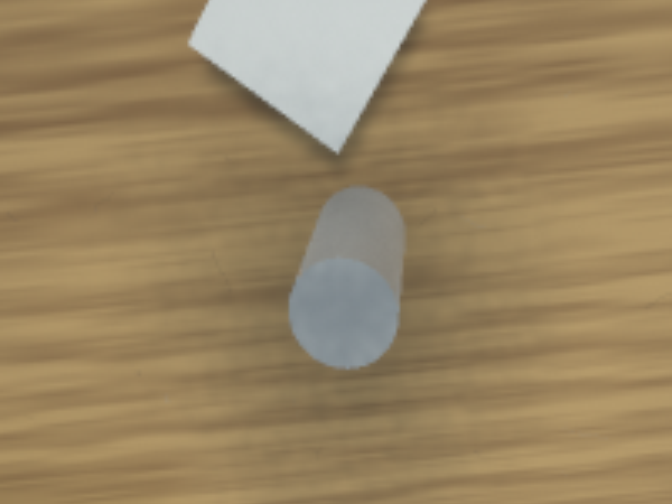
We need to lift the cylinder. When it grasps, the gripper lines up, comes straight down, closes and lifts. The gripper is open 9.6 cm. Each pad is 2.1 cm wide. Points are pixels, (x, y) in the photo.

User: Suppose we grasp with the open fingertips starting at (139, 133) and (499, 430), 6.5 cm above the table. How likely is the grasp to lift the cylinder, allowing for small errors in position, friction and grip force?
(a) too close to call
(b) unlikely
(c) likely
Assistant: c
